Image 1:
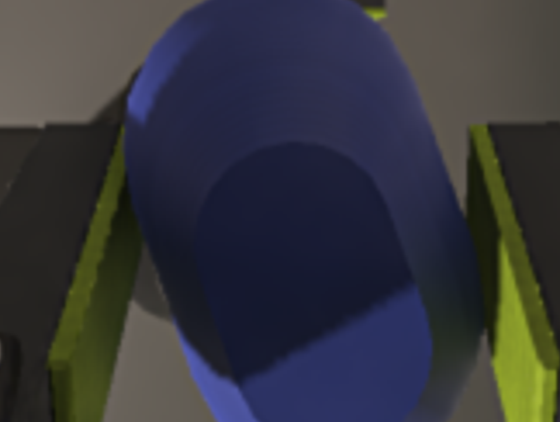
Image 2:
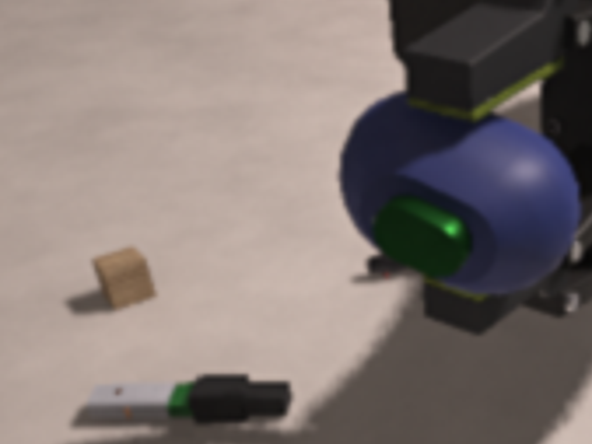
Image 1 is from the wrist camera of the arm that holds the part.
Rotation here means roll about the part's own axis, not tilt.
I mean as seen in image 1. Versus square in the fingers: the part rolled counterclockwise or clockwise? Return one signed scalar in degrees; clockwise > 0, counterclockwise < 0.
-20

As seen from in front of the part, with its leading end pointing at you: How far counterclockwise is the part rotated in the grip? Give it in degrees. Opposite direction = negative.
-20

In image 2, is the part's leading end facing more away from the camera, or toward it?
toward
